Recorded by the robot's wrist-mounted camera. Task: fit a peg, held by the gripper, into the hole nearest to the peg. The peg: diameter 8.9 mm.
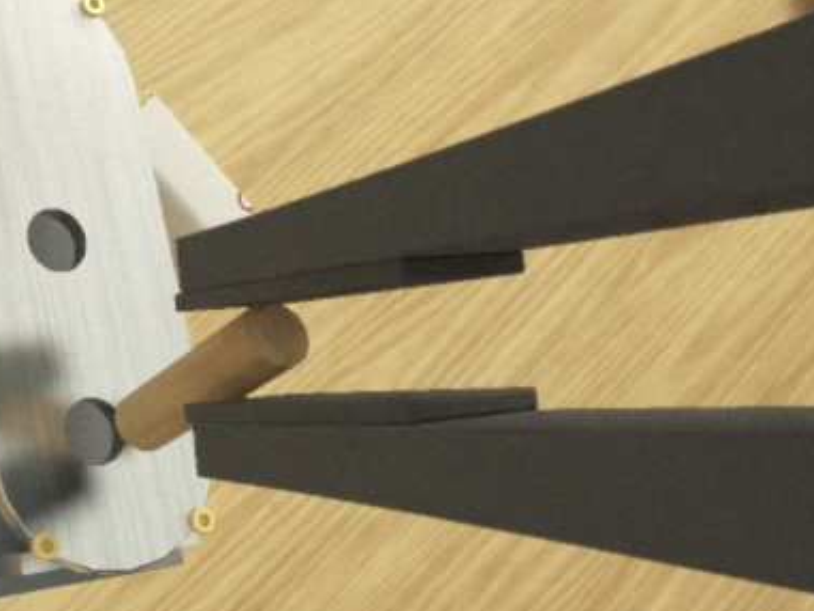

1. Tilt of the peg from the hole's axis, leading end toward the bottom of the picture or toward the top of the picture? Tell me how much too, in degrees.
Down, 11 degrees
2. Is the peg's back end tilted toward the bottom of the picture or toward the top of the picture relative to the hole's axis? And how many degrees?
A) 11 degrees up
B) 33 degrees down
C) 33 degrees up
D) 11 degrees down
A
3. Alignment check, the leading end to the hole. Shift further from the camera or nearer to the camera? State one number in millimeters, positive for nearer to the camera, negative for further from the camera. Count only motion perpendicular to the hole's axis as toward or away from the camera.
5.6
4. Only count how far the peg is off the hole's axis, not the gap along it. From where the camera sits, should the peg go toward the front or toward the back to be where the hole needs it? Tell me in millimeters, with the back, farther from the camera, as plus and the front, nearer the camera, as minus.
-5.6 mm
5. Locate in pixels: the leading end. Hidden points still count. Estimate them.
[138, 425]
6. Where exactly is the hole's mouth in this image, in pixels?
[95, 431]
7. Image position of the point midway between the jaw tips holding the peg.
[232, 353]
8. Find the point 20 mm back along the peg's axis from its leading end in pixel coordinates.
[219, 371]
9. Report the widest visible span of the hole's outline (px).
70 px
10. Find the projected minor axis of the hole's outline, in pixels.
59 px
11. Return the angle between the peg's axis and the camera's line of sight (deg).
38 degrees
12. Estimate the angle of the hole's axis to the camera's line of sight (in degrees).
33 degrees
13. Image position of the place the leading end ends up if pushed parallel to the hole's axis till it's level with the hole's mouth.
[128, 428]
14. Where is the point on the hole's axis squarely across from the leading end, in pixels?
[104, 428]
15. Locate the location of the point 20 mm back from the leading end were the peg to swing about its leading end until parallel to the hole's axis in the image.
[228, 401]
